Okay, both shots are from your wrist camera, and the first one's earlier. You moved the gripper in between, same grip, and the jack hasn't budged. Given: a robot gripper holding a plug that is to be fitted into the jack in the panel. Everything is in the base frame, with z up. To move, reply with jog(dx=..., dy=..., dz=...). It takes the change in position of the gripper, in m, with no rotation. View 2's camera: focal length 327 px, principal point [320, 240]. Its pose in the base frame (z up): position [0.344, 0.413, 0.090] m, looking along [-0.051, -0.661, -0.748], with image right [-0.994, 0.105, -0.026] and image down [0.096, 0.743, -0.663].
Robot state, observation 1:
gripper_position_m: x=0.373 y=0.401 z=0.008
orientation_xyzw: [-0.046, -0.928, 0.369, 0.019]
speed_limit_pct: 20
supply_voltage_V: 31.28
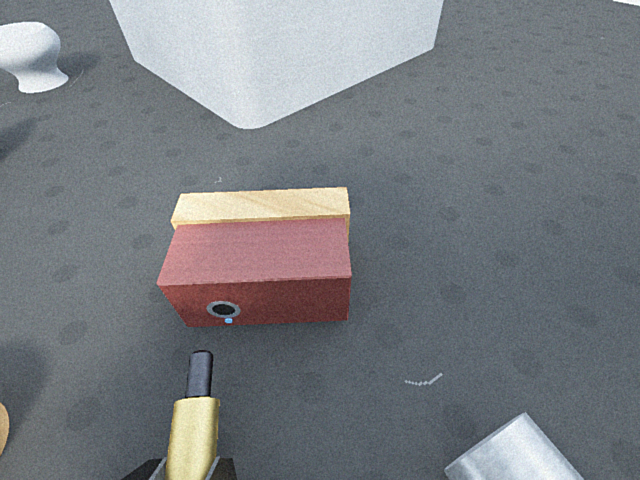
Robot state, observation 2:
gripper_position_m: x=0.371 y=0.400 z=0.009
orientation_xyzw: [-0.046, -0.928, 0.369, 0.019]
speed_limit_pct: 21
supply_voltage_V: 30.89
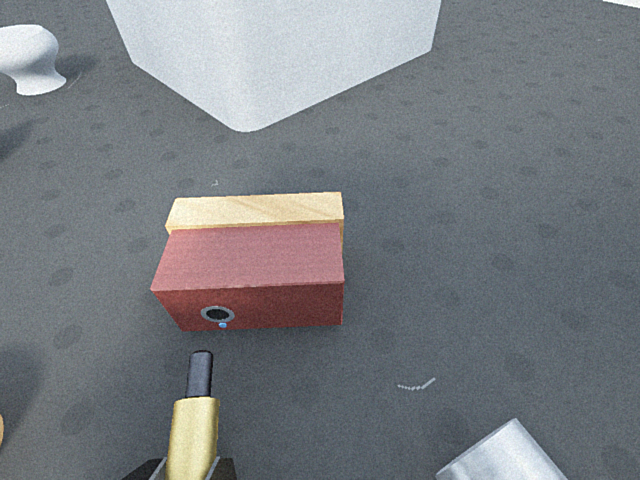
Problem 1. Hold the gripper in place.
jog(dx=0.000, dy=0.000, dz=0.000)
